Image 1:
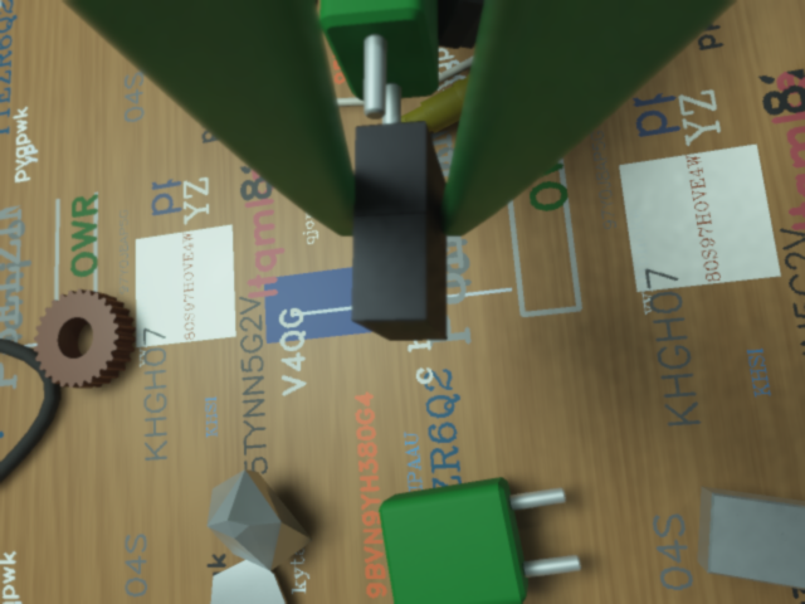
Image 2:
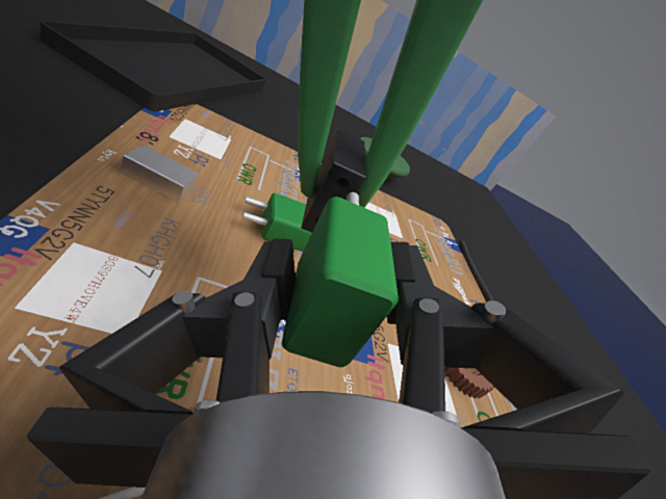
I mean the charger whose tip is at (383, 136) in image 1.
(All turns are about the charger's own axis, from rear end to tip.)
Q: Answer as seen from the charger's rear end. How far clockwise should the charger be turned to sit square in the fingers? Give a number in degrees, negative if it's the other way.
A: -24
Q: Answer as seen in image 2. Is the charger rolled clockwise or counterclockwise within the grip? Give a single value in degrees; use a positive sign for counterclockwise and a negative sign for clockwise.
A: -24
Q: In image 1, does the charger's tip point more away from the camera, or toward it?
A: Toward
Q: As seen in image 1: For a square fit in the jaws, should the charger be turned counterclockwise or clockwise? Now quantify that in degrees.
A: Clockwise, 24°
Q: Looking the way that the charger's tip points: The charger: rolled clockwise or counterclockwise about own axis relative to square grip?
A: Clockwise
